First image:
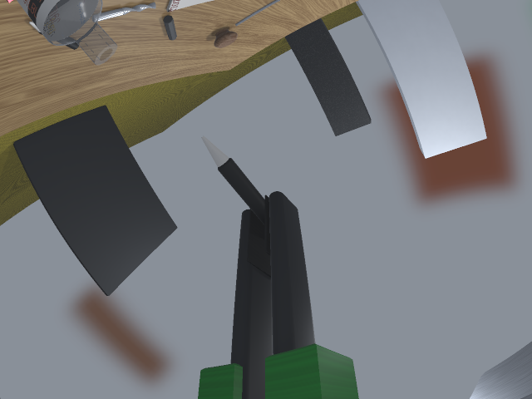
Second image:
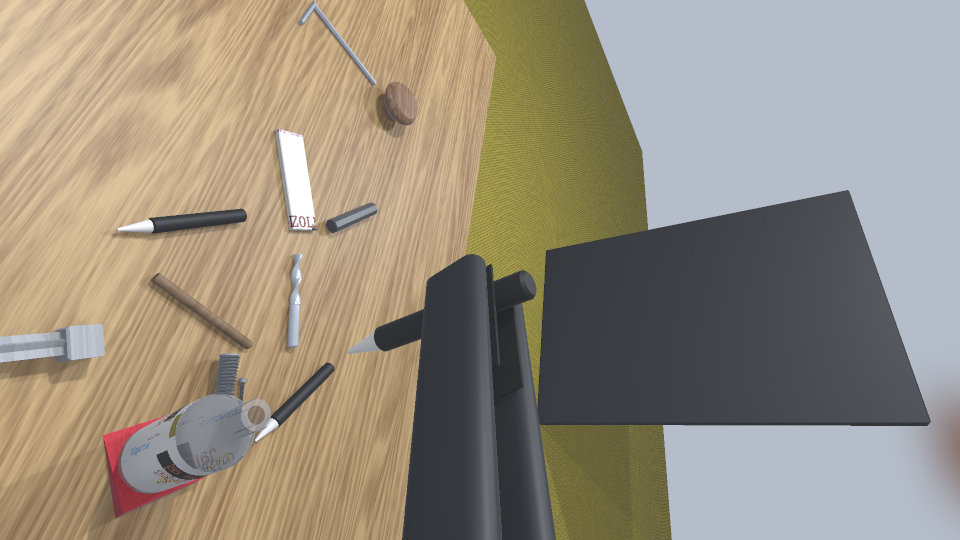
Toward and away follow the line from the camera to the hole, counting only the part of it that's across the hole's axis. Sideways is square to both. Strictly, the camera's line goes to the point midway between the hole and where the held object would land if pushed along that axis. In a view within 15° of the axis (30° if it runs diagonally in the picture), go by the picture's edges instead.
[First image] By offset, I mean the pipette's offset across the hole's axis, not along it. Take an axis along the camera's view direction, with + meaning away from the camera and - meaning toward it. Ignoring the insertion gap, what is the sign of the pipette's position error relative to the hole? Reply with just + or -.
+
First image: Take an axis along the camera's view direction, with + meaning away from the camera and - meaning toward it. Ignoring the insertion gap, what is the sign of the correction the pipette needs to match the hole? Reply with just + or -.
-
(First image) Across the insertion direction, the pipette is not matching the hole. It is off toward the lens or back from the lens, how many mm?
Back from the lens, 2.3 mm.
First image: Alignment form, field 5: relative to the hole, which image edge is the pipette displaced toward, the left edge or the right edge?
Right edge
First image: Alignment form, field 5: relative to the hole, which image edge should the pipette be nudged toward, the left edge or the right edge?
Left edge
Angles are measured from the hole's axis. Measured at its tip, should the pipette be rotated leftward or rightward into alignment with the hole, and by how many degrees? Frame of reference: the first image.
Leftward, 3°
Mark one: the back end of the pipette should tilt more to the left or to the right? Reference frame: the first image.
right
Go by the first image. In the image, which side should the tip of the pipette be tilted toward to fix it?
Left
